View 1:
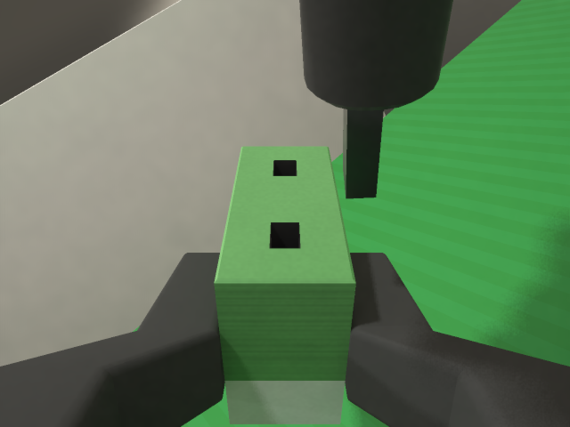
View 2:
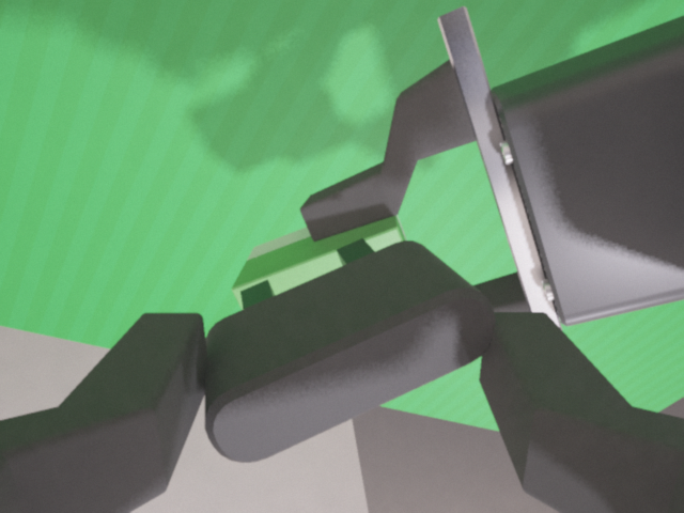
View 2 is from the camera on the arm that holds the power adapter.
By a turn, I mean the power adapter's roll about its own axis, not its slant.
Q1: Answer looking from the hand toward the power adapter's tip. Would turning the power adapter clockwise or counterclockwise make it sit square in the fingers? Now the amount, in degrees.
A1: 20 degrees clockwise
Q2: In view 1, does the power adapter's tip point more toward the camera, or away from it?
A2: Away
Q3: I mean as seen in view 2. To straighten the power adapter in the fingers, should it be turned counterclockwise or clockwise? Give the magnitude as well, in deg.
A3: 20 degrees clockwise
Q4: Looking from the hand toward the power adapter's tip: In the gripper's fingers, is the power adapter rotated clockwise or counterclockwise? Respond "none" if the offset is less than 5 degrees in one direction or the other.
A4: Counterclockwise
